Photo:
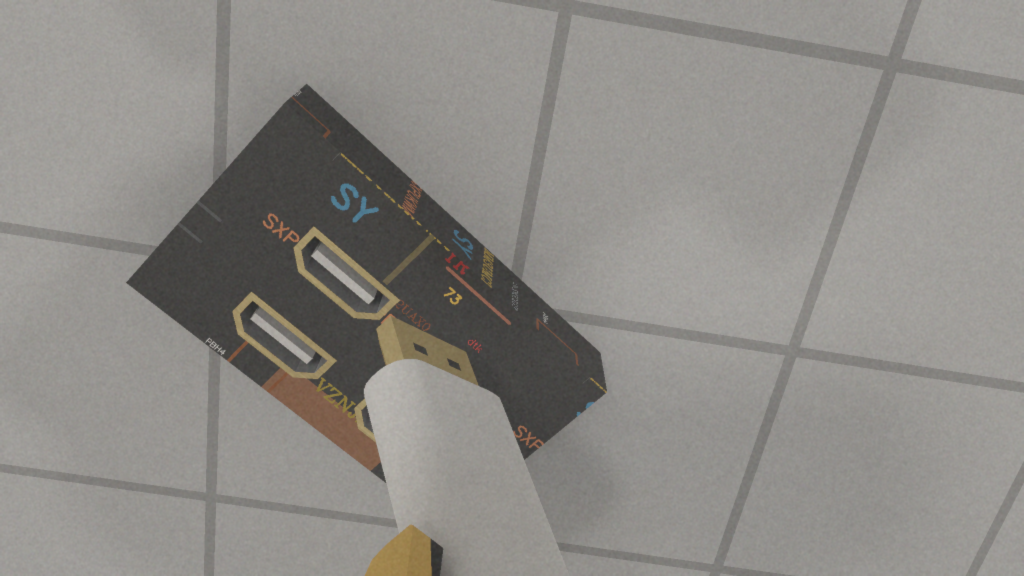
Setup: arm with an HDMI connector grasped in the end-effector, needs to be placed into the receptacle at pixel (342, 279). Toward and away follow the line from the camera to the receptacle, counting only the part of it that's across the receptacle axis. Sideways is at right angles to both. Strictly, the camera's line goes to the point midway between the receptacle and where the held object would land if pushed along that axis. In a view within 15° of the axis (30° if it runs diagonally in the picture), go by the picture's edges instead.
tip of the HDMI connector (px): (417, 343)
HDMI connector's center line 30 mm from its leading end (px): (483, 543)
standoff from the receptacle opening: 17.2 mm
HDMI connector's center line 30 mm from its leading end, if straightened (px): (383, 486)
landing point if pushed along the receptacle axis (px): (430, 289)
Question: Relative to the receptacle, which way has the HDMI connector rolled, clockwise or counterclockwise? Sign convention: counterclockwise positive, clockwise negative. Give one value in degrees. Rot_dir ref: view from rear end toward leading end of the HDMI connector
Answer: 0
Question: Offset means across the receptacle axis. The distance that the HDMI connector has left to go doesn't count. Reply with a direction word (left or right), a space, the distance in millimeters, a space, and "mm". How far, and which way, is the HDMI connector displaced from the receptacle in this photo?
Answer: right 12.9 mm
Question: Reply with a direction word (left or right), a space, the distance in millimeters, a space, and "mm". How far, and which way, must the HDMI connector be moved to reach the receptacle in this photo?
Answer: left 12.9 mm
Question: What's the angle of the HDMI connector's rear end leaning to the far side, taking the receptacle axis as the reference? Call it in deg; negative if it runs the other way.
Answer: 13
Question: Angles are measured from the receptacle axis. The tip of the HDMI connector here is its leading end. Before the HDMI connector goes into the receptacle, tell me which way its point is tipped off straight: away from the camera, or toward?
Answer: Toward
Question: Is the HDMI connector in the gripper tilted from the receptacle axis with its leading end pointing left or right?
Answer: left
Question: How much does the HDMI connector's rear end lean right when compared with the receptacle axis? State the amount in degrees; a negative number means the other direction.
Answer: 25
